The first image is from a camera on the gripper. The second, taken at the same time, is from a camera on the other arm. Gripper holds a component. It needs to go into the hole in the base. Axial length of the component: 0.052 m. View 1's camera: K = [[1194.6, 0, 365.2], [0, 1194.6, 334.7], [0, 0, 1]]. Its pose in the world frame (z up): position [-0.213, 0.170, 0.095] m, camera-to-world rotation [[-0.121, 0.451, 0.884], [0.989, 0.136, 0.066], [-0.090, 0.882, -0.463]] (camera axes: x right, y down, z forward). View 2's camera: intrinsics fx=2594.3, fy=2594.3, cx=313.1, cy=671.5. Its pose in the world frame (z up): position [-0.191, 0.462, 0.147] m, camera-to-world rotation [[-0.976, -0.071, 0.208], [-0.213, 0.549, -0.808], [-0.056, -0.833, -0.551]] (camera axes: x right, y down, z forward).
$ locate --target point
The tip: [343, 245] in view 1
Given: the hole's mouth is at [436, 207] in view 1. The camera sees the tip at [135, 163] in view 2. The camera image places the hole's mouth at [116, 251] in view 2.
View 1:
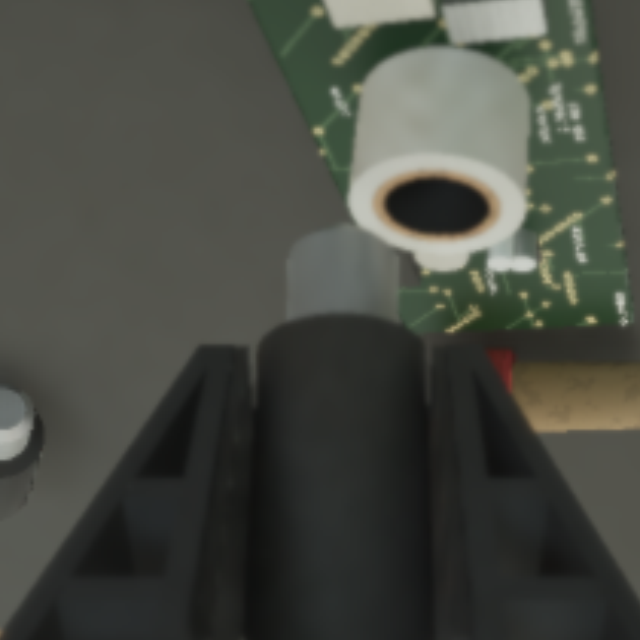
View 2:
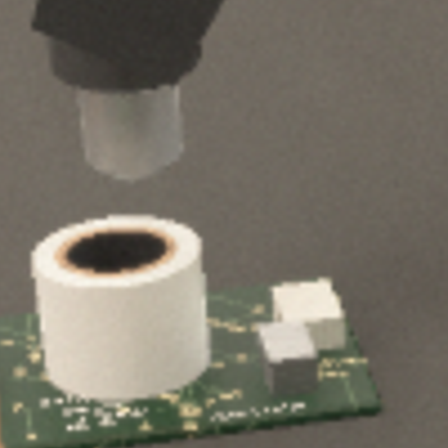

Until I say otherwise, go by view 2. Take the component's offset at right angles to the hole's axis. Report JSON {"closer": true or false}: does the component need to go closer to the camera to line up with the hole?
{"closer": true}

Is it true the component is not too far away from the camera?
No

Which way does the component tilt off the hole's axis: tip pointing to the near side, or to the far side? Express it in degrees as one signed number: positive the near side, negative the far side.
-5
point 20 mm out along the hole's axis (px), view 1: [424, 361]
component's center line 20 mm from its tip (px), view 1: [341, 406]
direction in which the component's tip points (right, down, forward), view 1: [0.00, -0.87, 0.49]
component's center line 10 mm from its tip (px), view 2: [128, 89]
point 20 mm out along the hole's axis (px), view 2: [99, 93]
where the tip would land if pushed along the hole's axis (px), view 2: [140, 217]
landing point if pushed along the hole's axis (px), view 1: [349, 193]

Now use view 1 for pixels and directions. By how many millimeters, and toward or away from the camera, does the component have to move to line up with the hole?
1 mm away from the camera.

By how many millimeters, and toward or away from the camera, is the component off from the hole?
1 mm toward the camera.
